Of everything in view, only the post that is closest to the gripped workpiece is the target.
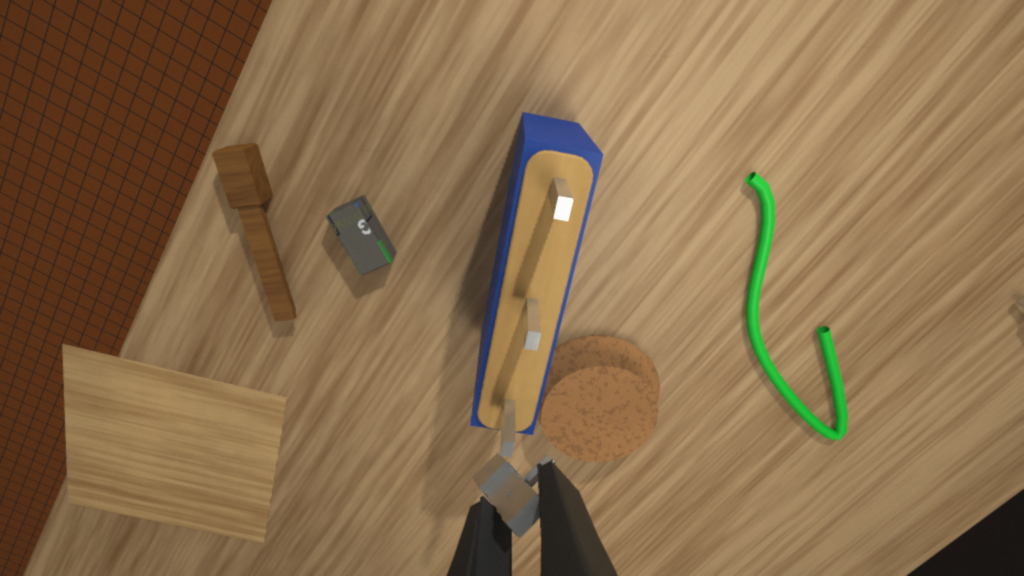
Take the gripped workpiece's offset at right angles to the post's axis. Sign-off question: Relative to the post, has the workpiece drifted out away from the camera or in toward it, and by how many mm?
In toward the camera, 1 mm
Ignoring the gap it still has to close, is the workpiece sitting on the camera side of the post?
Yes
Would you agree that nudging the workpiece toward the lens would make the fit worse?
Yes
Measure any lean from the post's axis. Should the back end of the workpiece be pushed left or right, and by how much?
Left, 10°
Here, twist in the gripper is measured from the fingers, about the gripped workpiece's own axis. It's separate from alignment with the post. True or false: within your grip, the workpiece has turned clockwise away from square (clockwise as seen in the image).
False
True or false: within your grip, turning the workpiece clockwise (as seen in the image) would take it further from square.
False
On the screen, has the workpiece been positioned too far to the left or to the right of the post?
It has been positioned too far to the left.
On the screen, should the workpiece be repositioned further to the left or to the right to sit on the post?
It should be repositioned further to the right.
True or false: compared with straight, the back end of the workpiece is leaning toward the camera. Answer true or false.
true
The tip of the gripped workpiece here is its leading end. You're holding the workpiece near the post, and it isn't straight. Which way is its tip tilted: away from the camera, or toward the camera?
away
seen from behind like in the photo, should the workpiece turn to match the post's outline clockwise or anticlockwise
anticlockwise
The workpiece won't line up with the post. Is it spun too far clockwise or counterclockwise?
It's spun 40° too far clockwise.
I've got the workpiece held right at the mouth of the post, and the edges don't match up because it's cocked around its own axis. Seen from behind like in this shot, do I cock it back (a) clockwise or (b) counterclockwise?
b
